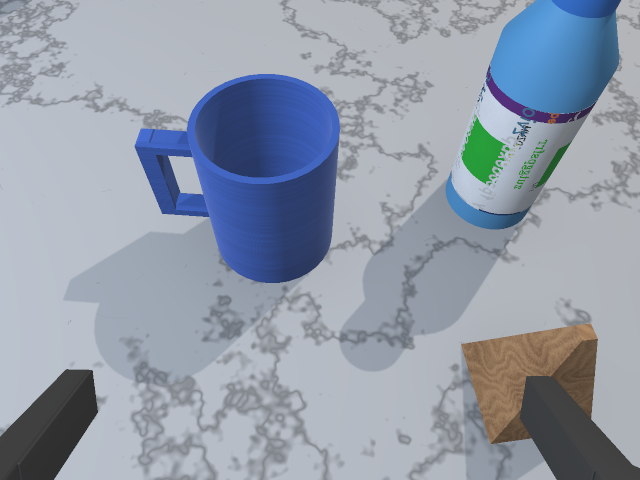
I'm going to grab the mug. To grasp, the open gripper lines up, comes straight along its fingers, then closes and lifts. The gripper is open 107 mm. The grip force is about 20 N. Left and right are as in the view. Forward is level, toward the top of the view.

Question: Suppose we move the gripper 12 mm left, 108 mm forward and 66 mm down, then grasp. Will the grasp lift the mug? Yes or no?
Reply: No

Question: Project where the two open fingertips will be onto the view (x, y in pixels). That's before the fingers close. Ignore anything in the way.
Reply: [173, 202] and [399, 206]

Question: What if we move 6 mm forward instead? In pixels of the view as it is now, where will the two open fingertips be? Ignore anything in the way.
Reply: [100, 368] and [517, 374]
